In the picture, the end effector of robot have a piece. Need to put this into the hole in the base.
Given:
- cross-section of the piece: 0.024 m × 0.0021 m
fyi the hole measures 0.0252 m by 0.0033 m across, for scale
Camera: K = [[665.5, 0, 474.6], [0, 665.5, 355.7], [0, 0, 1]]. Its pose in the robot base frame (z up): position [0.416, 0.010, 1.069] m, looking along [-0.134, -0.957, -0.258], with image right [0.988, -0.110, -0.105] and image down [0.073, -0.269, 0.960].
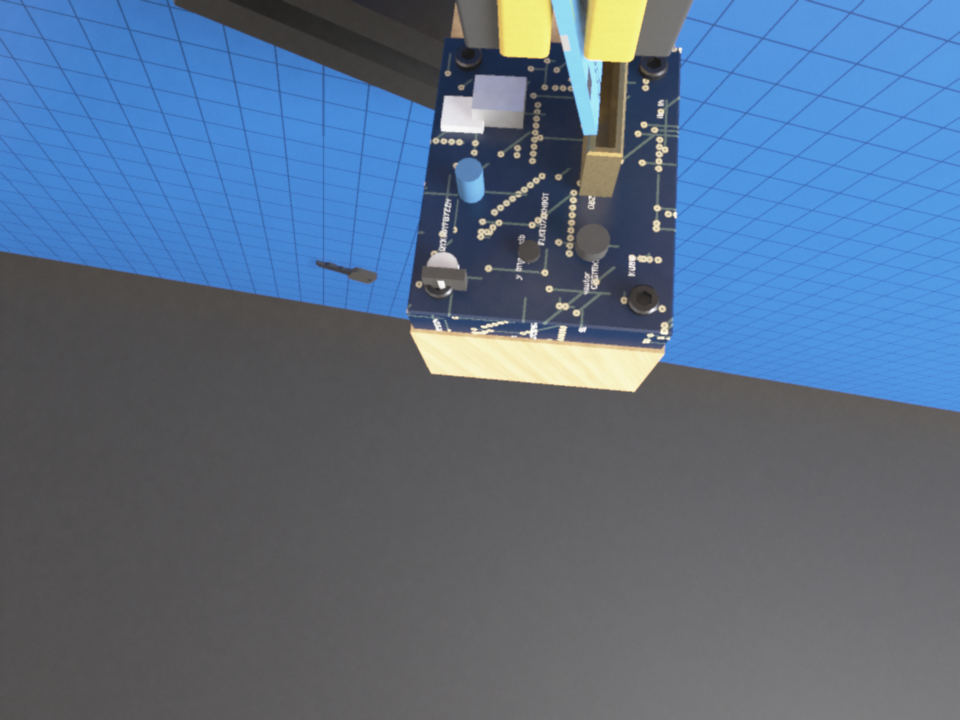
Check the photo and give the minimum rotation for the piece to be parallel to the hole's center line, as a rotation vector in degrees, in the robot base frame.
[-3, 0, -13]
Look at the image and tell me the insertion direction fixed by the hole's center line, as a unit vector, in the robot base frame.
[-0.05, -1.00, 0.00]
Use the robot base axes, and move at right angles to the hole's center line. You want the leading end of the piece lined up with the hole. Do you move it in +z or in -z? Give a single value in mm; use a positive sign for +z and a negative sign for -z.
0.0
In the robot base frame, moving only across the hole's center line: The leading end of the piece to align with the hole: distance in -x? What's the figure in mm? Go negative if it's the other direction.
-2.7
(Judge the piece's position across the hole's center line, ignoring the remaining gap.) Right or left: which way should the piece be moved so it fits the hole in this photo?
right
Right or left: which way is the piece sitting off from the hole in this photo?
left
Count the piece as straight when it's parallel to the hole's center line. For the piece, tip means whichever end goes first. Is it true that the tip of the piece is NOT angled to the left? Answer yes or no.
yes
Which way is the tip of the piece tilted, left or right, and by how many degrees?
Right, 12.2 degrees
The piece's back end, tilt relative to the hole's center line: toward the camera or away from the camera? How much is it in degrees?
Toward, 4.7°
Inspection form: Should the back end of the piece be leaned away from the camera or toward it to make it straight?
The back end should be leaned 4.7° away from the camera.
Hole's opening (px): [609, 82]
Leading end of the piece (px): [595, 69]
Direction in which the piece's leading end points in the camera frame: [0.28, 0.22, 0.93]
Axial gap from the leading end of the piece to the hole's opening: 2.9 mm
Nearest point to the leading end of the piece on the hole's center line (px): [611, 70]
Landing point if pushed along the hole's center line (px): [593, 81]
